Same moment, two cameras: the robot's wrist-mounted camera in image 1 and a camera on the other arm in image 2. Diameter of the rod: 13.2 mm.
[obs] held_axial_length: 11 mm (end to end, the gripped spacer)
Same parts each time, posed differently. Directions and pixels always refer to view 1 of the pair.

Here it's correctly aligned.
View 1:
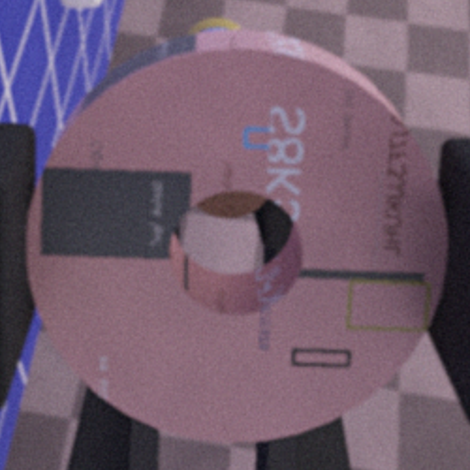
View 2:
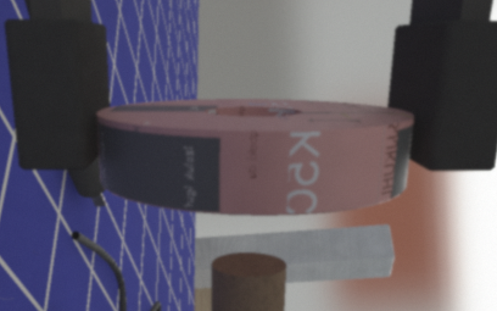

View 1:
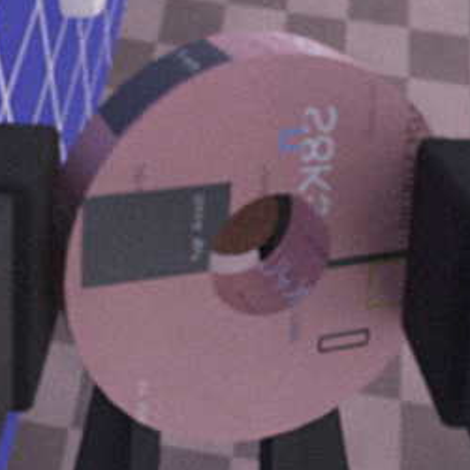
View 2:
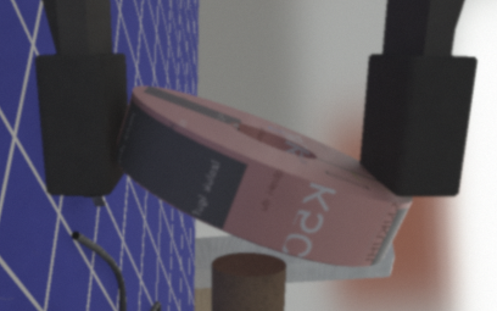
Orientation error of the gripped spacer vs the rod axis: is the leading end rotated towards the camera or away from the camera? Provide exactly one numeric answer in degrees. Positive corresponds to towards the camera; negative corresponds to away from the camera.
5.0
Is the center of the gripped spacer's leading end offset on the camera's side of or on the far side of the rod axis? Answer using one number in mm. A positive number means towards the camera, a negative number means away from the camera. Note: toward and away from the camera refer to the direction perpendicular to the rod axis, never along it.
4
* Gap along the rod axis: 11 mm
